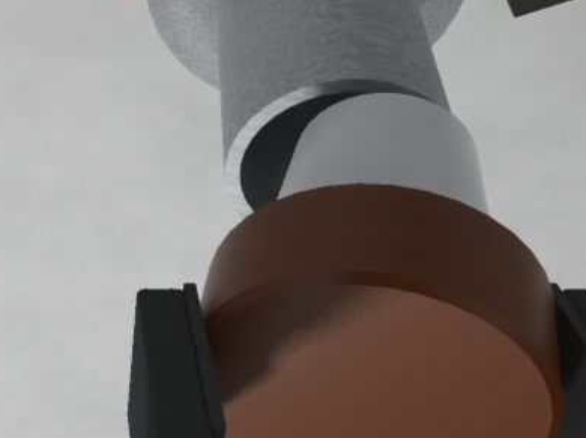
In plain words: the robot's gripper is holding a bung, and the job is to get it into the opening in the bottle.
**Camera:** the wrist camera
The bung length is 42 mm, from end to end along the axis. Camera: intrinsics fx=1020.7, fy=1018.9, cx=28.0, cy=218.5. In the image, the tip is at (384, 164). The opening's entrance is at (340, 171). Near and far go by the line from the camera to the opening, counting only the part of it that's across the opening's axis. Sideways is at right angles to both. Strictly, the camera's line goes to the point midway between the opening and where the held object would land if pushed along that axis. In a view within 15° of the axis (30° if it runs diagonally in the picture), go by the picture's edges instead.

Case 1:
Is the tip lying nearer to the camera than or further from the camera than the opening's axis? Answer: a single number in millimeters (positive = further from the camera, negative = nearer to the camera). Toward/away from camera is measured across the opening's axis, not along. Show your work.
Tip at (384, 164), opening at (340, 171)
Gap along the axis ≈ 3.3 mm
Pushed straight in, it lands at (380, 148)
Its miss has a component of 14.6 px nearer to the camera
Scale that way ≈ 5.32 px/mm
Offset = 14.6 / 5.32 = 2.7 mm
Final answer: -2.7
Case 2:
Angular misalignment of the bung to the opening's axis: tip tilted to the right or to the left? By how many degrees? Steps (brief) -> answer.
Tip at (384, 164)
30 mm back along its center line: (369, 325)
If it were straight, that would be at (422, 333)
The difference has a component of 50.1 px to the left
At about 9.1 px/mm, that's 50.1 / 9.1 = 5.5 mm
Its tail end leans asin(5.5 / 30) = 11° that way, so its tip points to the right
Final answer: 11 degrees right
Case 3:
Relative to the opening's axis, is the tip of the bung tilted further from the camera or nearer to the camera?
Further
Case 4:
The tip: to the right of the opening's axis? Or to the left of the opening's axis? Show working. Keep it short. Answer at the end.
Tip at (384, 164), opening at (340, 171)
Gap along the axis ≈ 3.3 mm
Pushed straight in, it lands at (380, 148)
Its miss has a component of 43.9 px to the right
Scale that way ≈ 7.49 px/mm
Offset = 43.9 / 7.49 = 5.9 mm
Final answer: Right
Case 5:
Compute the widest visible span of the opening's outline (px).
207
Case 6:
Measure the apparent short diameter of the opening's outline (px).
147
